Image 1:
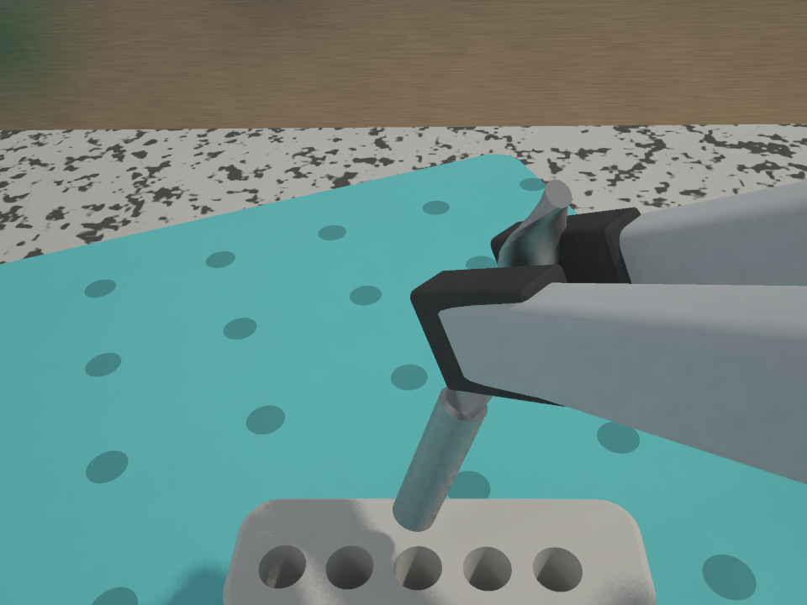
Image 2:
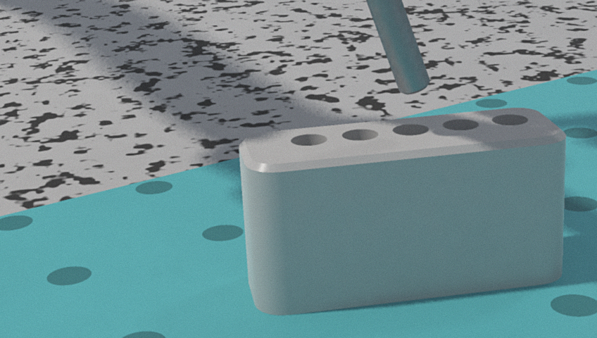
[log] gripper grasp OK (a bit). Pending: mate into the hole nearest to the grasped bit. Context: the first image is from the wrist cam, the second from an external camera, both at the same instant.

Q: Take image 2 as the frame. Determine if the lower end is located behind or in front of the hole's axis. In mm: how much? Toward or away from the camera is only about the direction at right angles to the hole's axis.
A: 3.3 mm in front
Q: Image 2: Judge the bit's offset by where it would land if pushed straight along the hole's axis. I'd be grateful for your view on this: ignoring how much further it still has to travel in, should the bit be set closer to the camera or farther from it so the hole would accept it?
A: farther
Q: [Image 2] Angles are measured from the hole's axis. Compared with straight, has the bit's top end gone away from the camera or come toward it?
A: Toward
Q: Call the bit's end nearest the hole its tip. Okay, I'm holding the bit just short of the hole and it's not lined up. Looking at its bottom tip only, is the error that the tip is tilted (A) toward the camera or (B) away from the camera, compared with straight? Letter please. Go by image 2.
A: B
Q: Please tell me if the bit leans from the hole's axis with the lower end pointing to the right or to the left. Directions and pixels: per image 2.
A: right
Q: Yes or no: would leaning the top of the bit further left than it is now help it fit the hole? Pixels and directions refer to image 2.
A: no
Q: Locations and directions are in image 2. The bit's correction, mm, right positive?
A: -1.5 mm
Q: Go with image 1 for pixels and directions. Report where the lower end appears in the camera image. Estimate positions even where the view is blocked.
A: [412, 515]
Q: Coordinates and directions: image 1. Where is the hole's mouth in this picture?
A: [417, 567]
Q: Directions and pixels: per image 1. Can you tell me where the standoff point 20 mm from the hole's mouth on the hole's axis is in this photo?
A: [412, 507]
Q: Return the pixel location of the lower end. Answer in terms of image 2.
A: [415, 88]
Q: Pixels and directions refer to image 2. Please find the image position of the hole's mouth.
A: [410, 129]
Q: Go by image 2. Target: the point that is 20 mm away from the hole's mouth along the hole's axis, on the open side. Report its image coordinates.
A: [409, 56]
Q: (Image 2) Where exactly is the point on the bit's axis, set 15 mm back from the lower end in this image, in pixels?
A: [397, 36]
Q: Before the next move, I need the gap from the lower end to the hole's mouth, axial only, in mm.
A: 12.4
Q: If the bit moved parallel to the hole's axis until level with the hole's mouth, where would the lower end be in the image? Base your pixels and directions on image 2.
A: [416, 133]
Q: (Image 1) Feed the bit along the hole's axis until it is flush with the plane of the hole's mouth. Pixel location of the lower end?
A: [415, 551]
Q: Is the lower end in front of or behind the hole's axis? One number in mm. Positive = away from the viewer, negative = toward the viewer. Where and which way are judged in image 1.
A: 3.6
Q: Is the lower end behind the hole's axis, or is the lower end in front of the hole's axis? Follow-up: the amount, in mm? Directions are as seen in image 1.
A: 3.6 mm behind
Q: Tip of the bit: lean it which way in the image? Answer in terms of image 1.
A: Right
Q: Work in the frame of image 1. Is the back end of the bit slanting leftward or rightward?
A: It slants rightward.
